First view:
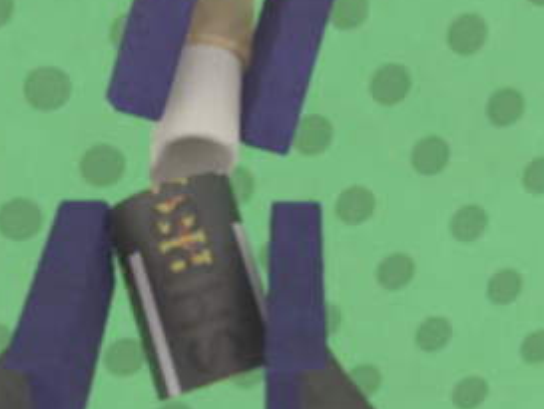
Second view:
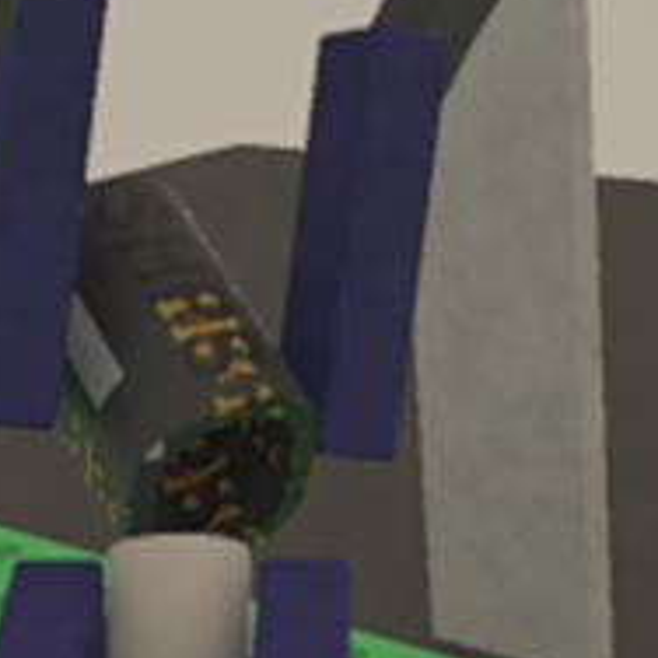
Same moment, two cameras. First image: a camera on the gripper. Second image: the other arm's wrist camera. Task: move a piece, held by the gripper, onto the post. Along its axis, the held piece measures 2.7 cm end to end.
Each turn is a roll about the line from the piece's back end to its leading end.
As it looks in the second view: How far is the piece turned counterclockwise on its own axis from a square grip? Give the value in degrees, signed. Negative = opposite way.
+14
